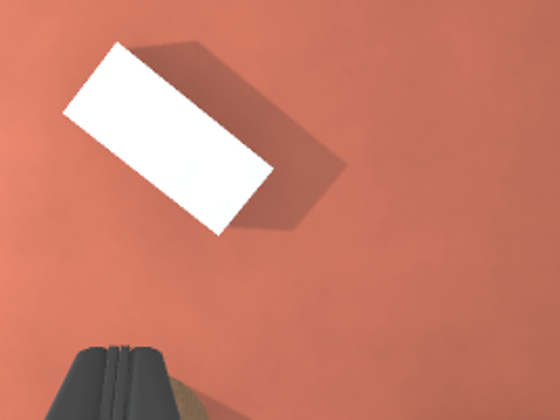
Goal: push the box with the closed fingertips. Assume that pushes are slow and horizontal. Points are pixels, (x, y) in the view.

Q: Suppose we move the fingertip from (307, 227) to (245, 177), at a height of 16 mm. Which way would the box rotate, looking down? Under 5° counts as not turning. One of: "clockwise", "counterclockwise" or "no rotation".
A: no rotation
